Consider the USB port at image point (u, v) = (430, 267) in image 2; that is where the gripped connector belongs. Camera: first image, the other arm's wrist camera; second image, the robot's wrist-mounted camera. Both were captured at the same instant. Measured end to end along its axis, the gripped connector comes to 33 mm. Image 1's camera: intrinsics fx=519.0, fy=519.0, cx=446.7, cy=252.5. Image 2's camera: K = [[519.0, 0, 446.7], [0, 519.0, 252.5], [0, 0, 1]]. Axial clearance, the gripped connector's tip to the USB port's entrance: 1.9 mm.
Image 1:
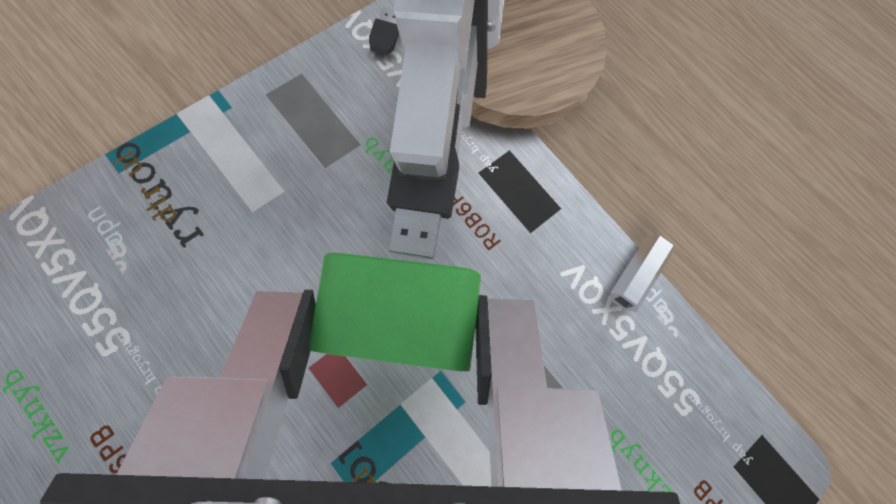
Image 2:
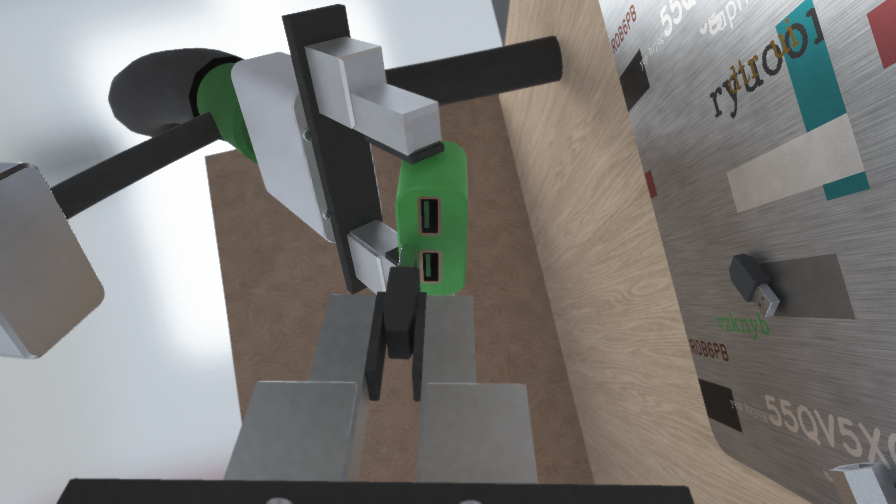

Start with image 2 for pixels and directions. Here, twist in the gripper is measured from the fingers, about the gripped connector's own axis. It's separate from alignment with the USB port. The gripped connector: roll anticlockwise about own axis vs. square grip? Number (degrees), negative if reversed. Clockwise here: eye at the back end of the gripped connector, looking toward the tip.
0
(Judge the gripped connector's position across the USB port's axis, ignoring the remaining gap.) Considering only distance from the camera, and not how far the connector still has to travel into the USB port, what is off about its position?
It is too close to the camera
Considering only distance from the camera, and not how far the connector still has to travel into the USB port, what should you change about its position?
Move it farther from the camera
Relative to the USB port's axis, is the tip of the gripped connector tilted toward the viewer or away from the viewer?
Toward
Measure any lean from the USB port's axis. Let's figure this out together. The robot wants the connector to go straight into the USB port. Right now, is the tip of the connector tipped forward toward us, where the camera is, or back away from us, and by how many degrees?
Forward toward us, 2 degrees.
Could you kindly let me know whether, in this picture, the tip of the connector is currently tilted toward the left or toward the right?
The tip is tilted toward the right.
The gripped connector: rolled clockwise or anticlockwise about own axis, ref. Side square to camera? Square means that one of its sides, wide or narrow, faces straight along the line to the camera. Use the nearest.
Anticlockwise
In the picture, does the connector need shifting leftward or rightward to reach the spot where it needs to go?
It needs shifting rightward.
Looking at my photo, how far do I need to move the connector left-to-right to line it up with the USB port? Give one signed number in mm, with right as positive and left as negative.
+6.6 mm
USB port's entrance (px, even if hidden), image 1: [433, 268]
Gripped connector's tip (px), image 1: [411, 255]
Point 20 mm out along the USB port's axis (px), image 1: [442, 198]
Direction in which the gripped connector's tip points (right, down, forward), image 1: [-0.16, 0.98, -0.12]
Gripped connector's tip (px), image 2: [410, 257]
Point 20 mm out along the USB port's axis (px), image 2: [428, 314]
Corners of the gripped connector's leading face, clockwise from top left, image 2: [401, 242], [416, 243], [418, 271], [404, 271]
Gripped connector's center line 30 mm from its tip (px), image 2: [399, 336]
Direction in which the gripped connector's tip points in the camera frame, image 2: [0.04, -0.68, 0.73]
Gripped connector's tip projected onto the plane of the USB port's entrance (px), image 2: [410, 253]
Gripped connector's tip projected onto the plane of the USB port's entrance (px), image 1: [410, 262]
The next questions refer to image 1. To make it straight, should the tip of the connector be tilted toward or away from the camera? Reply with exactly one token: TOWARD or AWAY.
TOWARD
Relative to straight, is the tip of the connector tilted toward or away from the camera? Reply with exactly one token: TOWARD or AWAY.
AWAY
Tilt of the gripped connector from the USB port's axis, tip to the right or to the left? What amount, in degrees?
Left, 2°
